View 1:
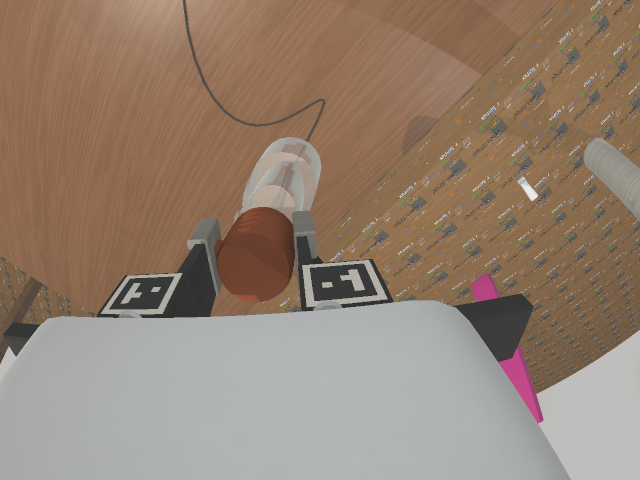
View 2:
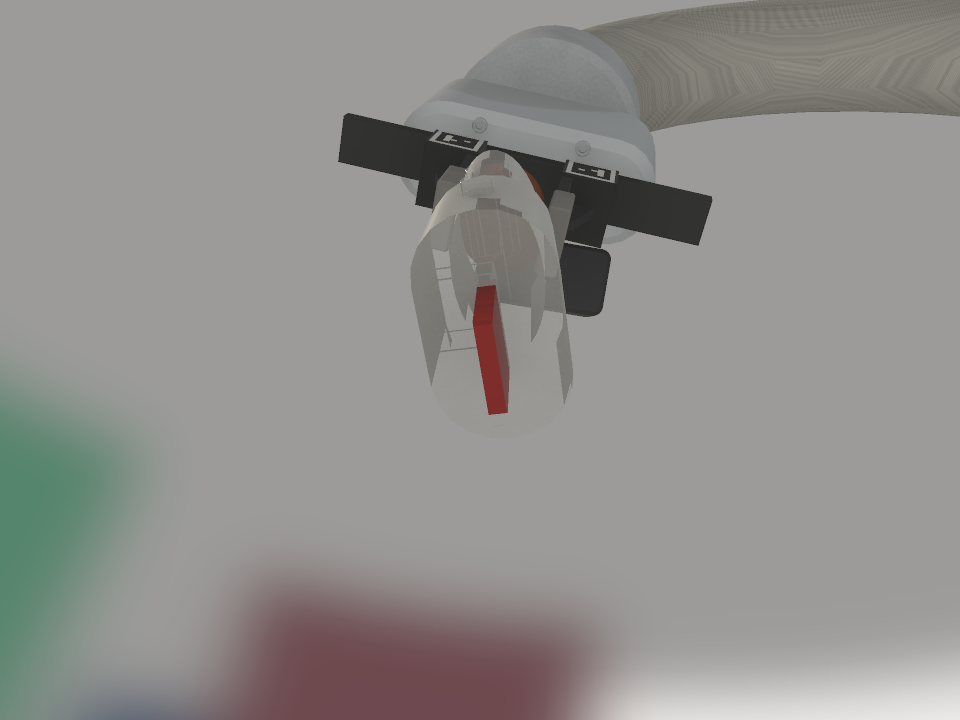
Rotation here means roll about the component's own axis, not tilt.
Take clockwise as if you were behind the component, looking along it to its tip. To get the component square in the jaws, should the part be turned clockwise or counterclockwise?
counterclockwise
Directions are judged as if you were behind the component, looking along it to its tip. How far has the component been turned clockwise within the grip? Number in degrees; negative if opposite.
19.2
